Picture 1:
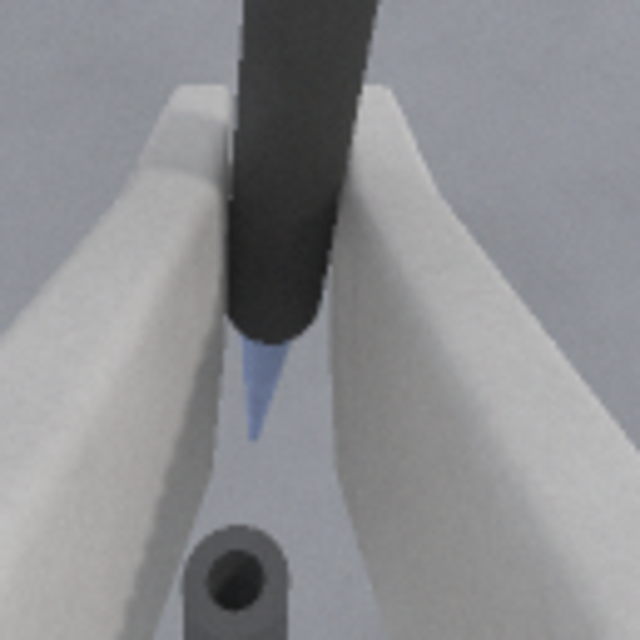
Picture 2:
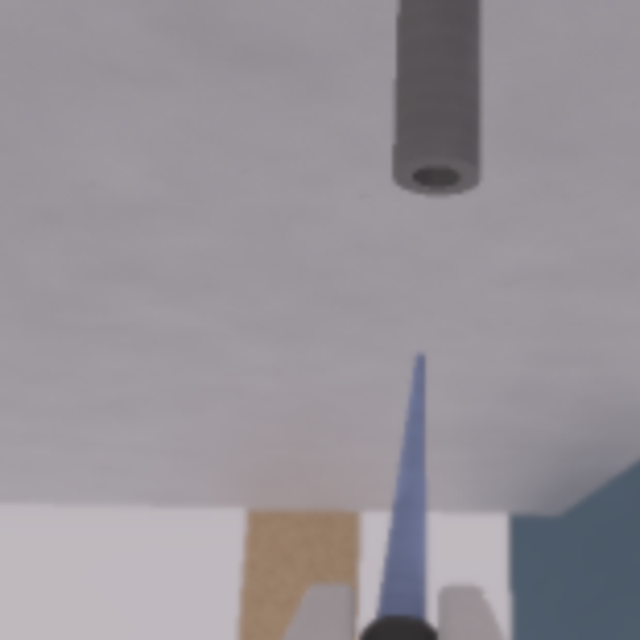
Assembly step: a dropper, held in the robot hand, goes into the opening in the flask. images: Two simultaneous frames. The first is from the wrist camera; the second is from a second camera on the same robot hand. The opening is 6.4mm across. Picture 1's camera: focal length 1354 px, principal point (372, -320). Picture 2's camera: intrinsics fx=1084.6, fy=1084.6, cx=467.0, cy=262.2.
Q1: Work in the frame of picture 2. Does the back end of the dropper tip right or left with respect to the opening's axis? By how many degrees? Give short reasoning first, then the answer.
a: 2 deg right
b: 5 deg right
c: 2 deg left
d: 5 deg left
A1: Leading end at (420, 355)
30 mm back along its center line: (403, 593)
If it were straight, that would be at (415, 607)
The difference has a component of 11.1 px left
At about 8.97 px/mm, that's 11.1 / 8.97 = 1.2 mm
Its back end leans asin(1.2 / 30) = 2° that way, so its leading end points right
Final answer: c
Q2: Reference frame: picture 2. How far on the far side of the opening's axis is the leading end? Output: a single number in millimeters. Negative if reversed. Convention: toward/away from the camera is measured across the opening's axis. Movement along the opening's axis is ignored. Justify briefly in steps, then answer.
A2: Picture 2: leading end at (420, 355), opening at (437, 177)
Picture 1: leading end at (253, 435), opening at (235, 580)
Let g be the gap along the axis, d the offset away from picture 2's camera, and s the offset to the right in picture 2
s ≈ -1.7 mm
In picture 2 it looks 22.2 mm out along the axis: 0.9 g + 0.43 d = 22.2
In picture 1 it looks 12.2 mm out along the axis: 0.48 g + 0.88 d + 0.02 s = 12.2
Solving: g = 24.4 mm, d = 0.6 mm
Final answer: 0.6
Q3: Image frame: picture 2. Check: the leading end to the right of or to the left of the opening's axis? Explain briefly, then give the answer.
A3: Leading end at (420, 355), opening at (437, 177)
Gap along the axis ≈ 24.2 mm
Pushed straight in, it lands at (423, 179)
Its miss has a component of 13.1 px left
Scale that way ≈ 7.56 px/mm
Offset = 13.1 / 7.56 = 1.7 mm
Final answer: Left
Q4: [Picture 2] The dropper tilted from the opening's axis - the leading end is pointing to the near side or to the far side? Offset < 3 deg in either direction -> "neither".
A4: Far side
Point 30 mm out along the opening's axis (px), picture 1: (236, 407)
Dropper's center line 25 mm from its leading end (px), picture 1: (266, 337)
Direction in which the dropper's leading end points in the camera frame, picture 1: [-0.11, 0.73, 0.68]
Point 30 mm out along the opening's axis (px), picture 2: (433, 399)
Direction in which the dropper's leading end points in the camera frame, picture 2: [0.04, -0.81, 0.59]
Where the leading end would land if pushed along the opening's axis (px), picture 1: (251, 572)
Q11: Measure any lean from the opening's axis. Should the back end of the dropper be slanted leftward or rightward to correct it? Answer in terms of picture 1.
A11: It should be slanted leftward.
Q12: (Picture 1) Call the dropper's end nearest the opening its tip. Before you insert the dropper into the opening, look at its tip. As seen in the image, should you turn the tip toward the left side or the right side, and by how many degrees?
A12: The right side, 2 degrees
